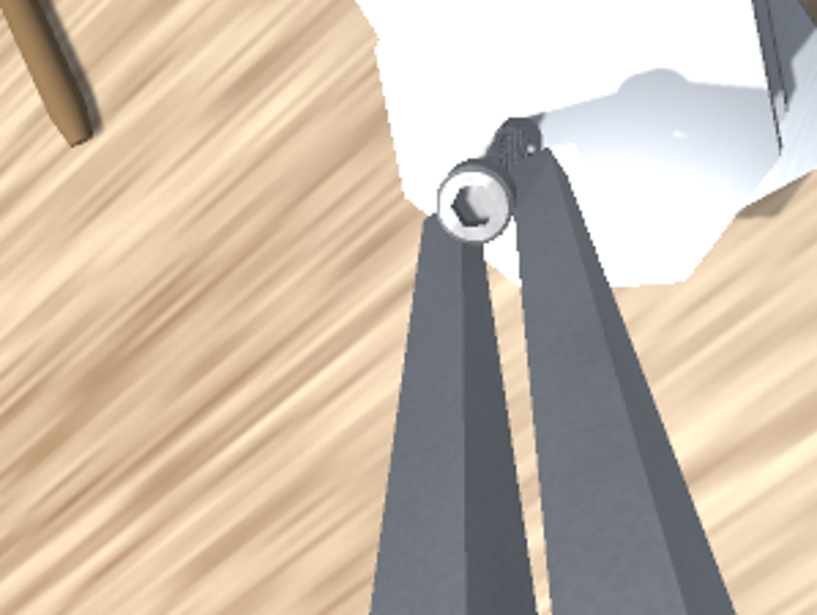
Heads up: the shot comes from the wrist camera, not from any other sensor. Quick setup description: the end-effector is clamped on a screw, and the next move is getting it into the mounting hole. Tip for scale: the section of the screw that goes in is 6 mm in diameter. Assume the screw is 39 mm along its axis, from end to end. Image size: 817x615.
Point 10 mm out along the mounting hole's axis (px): (503, 157)
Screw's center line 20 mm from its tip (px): (492, 172)

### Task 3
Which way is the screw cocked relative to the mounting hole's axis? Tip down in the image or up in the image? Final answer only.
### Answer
Down

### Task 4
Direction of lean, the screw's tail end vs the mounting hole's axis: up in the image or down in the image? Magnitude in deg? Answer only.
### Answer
5 degrees up
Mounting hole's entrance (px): (519, 138)
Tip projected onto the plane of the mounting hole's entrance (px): (515, 137)
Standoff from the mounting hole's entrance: 4.0 mm
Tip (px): (509, 144)

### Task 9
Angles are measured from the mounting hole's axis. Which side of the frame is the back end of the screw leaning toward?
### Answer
Right

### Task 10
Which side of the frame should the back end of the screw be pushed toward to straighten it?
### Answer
Left
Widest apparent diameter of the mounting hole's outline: 48 px
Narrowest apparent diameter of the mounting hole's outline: 44 px

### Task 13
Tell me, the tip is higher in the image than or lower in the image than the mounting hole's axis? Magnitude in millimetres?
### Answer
0.2 mm higher
